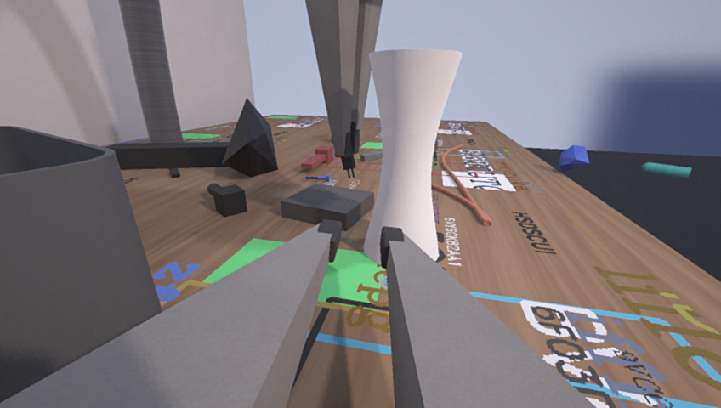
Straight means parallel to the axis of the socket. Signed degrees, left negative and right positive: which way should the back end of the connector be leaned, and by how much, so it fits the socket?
+12°
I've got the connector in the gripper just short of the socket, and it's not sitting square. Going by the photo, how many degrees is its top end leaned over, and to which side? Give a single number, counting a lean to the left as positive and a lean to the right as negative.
12°
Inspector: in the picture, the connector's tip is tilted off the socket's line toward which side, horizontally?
Right
